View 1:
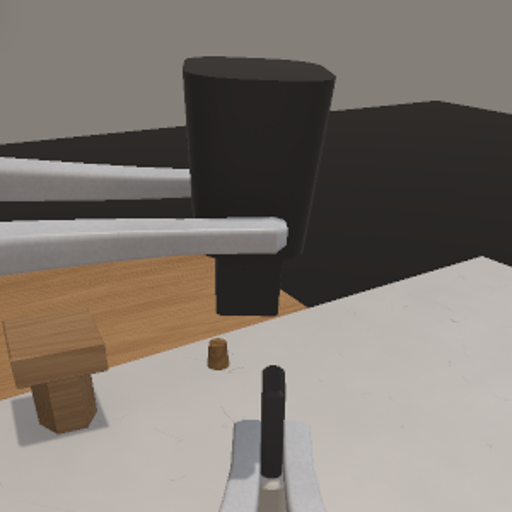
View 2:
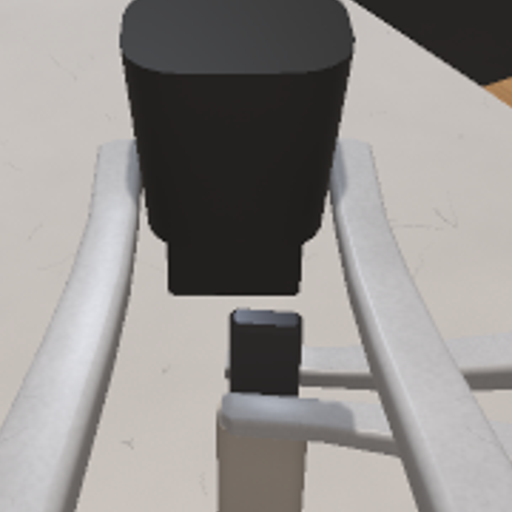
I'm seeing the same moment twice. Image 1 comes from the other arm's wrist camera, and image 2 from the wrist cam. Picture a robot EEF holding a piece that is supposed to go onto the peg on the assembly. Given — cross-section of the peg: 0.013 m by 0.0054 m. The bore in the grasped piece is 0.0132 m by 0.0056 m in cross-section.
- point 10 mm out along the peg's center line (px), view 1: (275, 339)
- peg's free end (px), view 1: (273, 377)
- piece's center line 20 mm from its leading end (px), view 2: (234, 166)
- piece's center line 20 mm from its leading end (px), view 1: (249, 202)
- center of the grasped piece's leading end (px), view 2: (233, 268)
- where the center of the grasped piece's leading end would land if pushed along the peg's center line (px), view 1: (244, 365)
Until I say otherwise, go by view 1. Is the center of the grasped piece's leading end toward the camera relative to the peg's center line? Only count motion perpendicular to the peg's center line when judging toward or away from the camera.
no
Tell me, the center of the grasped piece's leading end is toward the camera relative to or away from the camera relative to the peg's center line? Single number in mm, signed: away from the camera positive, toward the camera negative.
5
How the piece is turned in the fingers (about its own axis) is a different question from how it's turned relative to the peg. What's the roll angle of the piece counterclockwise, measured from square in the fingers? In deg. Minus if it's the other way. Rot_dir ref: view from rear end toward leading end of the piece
0
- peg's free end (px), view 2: (266, 317)
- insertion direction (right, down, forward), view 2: [0.03, 0.81, 0.58]
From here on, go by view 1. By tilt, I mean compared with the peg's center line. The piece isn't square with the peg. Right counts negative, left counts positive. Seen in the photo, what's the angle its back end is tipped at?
-3°
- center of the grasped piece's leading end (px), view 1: (244, 295)
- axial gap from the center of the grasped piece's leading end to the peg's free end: 18 mm
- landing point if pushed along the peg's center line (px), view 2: (232, 345)
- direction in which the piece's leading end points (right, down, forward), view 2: [0.03, 0.84, 0.54]
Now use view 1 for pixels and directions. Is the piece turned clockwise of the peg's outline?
No.
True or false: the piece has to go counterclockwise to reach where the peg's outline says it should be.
False.
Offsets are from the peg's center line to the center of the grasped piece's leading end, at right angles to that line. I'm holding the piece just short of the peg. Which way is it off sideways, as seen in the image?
Left.
